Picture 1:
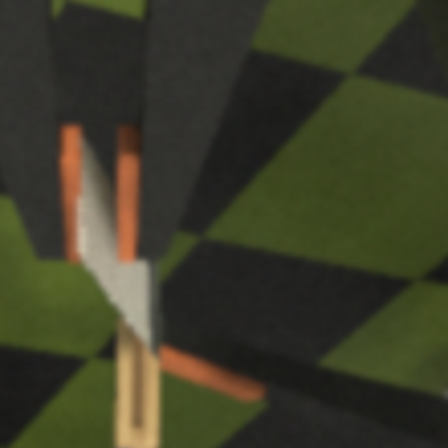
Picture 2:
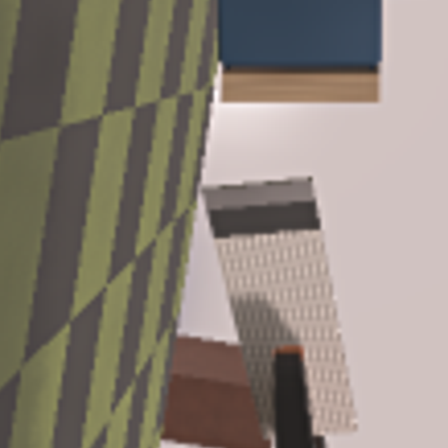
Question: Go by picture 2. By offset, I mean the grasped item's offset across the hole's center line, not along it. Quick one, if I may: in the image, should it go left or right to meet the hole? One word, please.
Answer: right

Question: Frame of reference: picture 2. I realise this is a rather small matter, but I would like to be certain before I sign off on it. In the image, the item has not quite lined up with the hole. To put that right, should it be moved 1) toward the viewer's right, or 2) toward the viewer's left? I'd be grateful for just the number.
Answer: 1

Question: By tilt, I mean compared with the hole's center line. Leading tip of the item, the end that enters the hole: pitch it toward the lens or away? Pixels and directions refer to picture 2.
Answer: Away

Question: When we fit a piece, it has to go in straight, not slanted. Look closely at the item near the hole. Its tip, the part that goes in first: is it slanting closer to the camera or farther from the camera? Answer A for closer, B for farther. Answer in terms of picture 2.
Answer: A

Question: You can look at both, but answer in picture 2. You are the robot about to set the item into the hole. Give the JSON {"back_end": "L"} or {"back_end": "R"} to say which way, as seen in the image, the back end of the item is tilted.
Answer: {"back_end": "R"}

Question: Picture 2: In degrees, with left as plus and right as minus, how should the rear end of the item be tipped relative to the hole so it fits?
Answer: +8°

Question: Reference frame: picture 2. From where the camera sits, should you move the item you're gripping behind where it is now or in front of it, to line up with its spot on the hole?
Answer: Behind

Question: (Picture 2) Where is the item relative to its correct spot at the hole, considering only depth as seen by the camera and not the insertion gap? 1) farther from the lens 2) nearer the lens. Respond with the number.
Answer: 2
